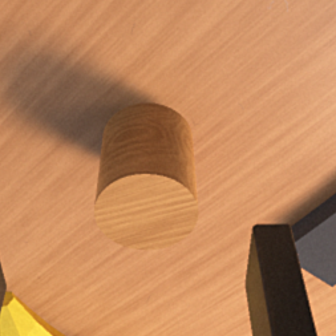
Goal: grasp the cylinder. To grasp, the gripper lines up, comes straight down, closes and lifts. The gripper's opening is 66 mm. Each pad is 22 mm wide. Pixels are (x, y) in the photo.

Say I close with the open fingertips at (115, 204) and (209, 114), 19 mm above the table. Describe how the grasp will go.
It's held firmly, and lifts cleanly.
